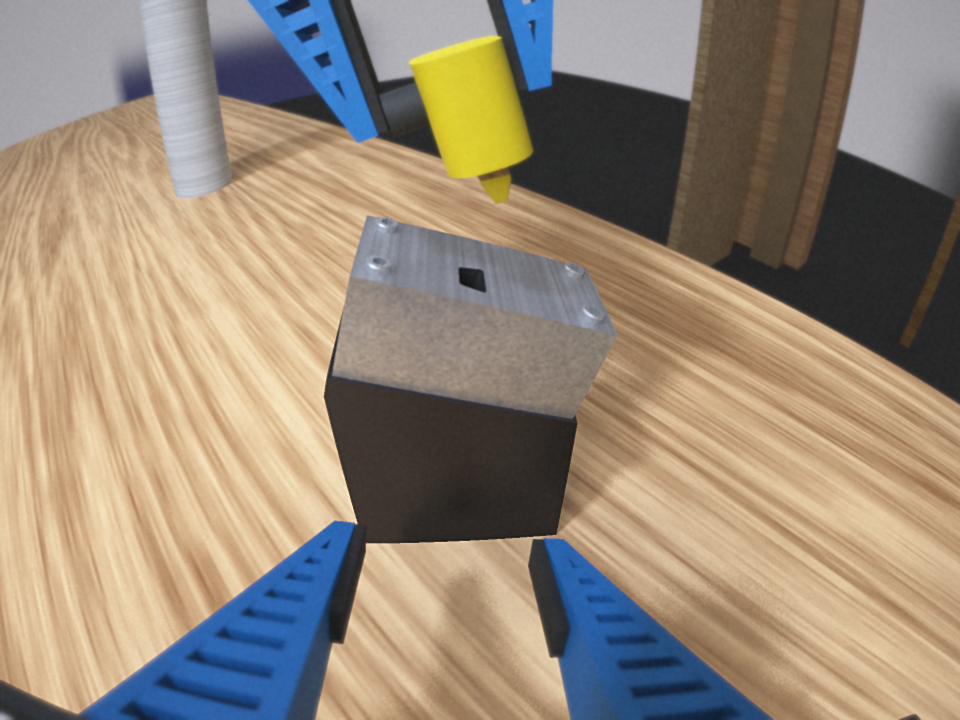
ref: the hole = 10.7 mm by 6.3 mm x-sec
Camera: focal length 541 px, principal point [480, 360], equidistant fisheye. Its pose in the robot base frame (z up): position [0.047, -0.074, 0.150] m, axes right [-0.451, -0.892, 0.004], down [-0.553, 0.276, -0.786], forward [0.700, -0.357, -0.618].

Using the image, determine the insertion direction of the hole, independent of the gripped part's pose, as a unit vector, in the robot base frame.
[0.11, 0.26, -0.96]

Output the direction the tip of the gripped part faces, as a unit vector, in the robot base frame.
[-0.13, -0.25, -0.96]

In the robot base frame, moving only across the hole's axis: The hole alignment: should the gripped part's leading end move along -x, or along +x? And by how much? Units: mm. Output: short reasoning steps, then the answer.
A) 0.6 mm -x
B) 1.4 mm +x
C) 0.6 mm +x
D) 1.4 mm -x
Move right ≈ -0.2 mm, along [-0.56, -0.78, -0.28]
Move to the far side ≈ 1.6 mm, along [0.82, -0.57, -0.06]
x: -0.2 × -0.56 + 1.6 × 0.82 = 1.4 mm
Answer: B

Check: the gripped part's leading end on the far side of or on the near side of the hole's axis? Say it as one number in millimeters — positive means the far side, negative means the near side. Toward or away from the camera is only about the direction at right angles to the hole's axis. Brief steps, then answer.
Tip at [499, 199], hole at [472, 278]
Gap along the axis ≈ 20.6 mm
Pushed straight in, it lands at [471, 281]
Its miss has a component of 3.2 px to the near side
Scale that way ≈ 2.03 px/mm
Offset = 3.2 / 2.03 = 1.6 mm
Answer: -1.6

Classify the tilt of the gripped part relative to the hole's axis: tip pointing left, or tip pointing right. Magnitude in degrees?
Right, 33°

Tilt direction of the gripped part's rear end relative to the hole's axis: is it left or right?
Left

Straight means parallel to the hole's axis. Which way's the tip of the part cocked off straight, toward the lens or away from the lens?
Away

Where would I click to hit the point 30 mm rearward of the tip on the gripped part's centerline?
[457, 62]

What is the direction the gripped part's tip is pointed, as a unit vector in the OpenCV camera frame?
[0.28, 0.76, 0.59]

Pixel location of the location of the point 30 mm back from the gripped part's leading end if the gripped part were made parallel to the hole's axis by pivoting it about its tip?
[547, 64]
